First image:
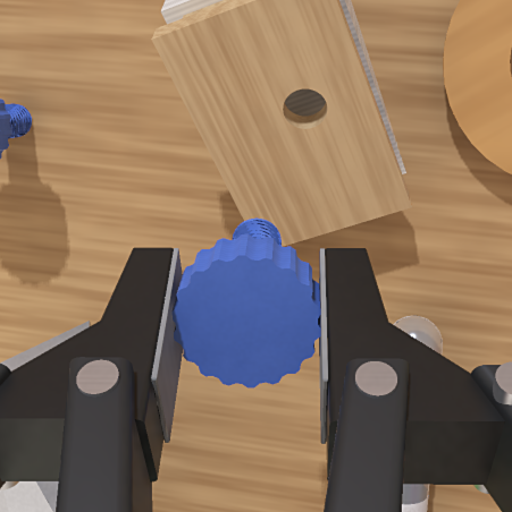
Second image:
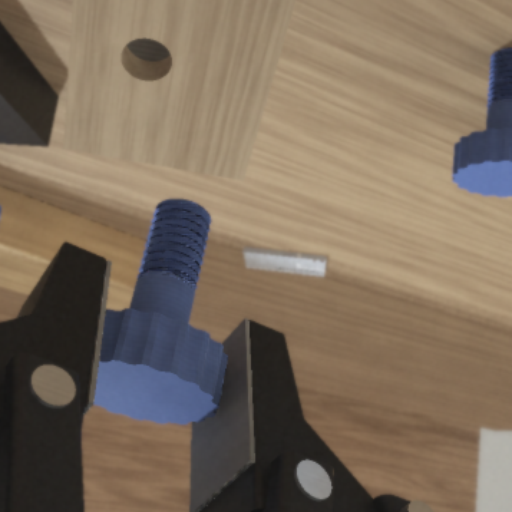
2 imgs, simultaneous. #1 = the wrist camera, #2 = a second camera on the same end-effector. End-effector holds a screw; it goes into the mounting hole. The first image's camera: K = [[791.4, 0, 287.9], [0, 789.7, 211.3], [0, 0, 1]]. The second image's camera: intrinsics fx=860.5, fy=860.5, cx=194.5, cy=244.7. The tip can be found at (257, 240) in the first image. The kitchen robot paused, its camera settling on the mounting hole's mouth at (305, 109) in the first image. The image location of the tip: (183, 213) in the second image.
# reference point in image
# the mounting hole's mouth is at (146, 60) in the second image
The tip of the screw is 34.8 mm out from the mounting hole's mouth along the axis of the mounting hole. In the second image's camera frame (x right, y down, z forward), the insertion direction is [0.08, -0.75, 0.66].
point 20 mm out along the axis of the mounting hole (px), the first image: (305, 162)
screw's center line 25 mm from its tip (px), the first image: (247, 318)
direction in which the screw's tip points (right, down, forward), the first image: [0.01, -0.37, 0.93]
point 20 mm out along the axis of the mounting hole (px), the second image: (130, 141)
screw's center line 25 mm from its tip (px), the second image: (142, 384)
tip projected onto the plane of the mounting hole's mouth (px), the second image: (203, 59)
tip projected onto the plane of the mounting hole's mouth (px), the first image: (265, 134)

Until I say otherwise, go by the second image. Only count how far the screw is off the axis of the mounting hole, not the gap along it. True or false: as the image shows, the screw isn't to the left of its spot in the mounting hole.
True

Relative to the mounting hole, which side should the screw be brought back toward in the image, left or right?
Left

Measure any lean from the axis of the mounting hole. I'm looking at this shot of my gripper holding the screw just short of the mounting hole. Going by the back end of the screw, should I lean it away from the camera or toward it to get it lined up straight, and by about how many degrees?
Toward the camera, 12°

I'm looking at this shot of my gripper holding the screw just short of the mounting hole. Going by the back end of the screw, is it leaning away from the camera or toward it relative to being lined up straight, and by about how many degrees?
Away from the camera, 12°

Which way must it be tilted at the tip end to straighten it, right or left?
left

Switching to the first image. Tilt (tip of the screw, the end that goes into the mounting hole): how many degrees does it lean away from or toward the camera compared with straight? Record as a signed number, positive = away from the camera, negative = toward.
12°

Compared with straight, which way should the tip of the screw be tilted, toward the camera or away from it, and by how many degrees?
Toward the camera, 12°
